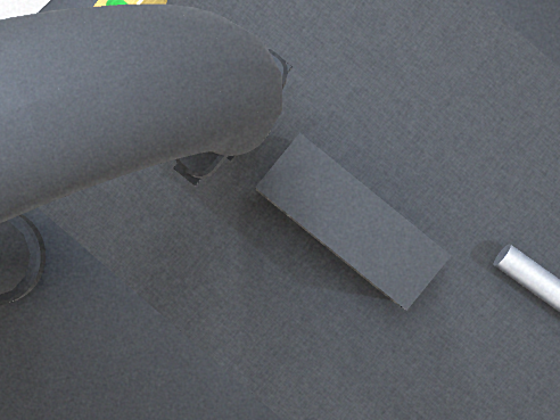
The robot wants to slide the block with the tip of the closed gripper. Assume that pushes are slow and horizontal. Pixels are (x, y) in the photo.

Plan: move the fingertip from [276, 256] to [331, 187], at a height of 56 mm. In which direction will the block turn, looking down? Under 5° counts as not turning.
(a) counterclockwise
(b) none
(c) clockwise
c
